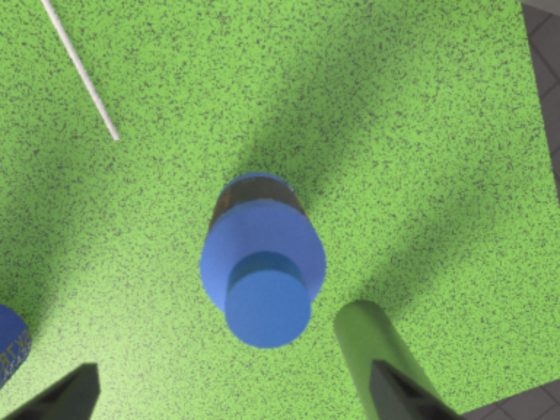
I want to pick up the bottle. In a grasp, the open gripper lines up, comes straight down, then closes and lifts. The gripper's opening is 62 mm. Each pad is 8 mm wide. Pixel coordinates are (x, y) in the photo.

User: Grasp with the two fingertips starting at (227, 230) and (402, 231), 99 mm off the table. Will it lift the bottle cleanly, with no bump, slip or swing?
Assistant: No.
